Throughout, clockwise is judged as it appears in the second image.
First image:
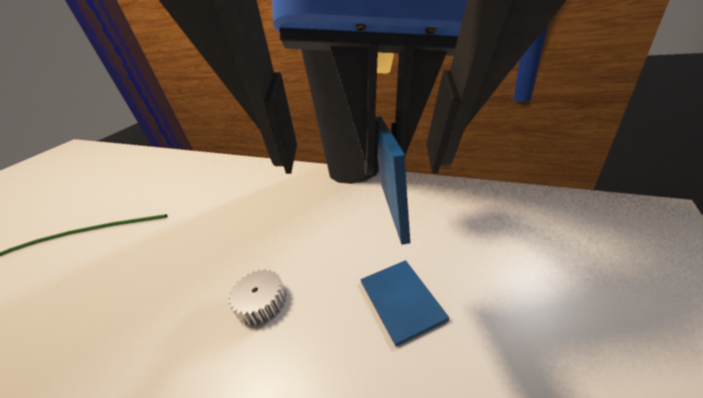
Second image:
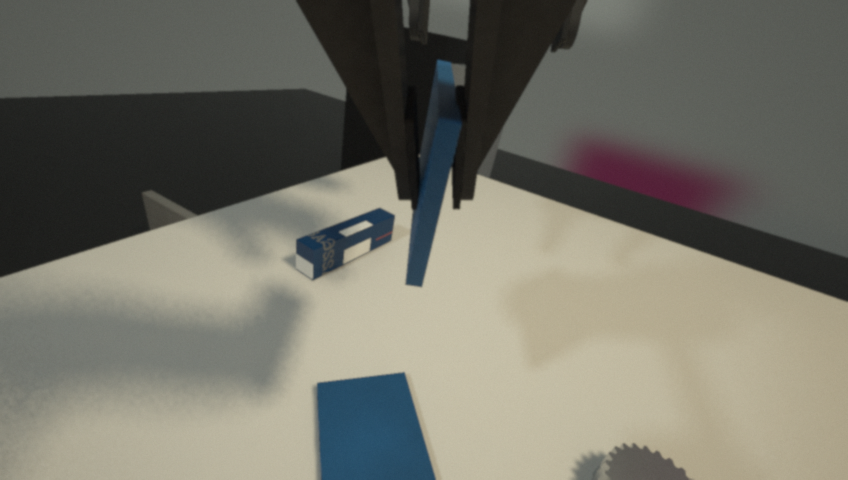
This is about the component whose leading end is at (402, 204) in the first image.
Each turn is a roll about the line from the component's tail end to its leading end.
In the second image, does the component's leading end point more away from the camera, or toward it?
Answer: Away

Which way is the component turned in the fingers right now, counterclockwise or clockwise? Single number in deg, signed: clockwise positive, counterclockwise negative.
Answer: 11
